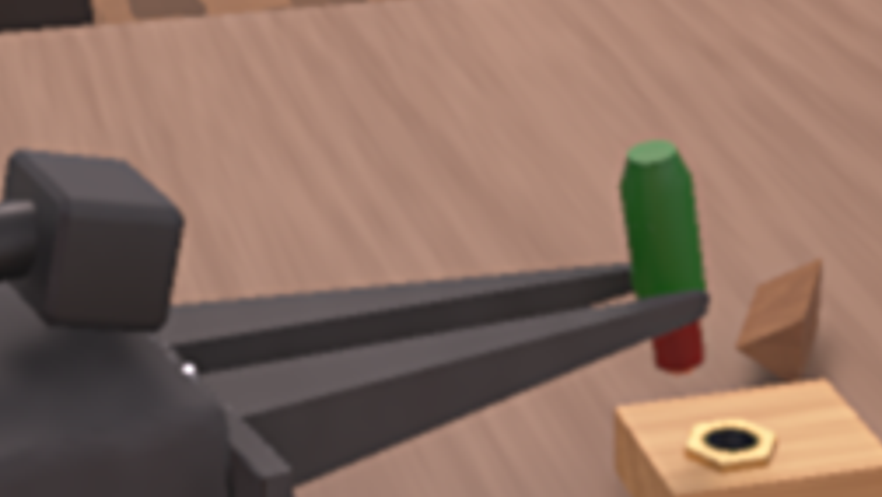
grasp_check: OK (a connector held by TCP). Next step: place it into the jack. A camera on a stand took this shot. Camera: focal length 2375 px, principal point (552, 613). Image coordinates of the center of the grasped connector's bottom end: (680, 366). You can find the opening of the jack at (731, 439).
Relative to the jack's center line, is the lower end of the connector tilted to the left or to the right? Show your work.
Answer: Lower end at (680, 366)
50 mm back along its center line: (652, 154)
If it were straight, that would be at (687, 145)
The difference has a component of 34.8 px to the left
At about 4.9 px/mm, that's 34.8 / 4.9 = 7.1 mm
Its rear end leans asin(7.1 / 50) = 8° that way, so its lower end points to the right
Answer: Right

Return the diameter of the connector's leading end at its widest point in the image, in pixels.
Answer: 37

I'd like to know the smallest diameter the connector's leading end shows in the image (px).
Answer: 18

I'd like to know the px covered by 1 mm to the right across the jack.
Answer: 4.6

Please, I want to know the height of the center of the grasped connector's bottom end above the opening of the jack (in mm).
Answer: 15.7

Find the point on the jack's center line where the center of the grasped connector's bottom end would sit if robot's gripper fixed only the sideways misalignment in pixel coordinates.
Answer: (734, 374)

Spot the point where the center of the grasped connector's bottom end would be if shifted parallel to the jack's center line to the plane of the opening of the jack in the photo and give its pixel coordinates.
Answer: (678, 430)
